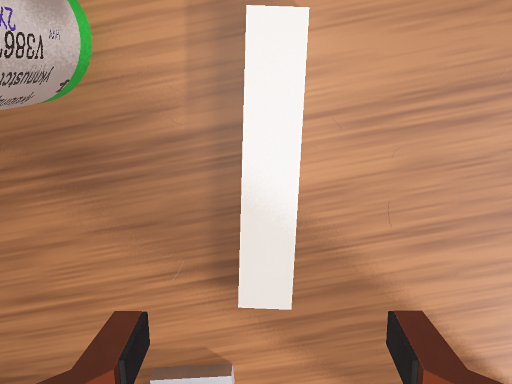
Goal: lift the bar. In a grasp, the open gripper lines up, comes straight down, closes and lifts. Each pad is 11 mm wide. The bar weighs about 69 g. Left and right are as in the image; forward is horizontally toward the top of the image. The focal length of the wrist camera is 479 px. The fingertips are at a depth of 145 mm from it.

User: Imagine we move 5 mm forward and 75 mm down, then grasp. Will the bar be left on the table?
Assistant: Yes.
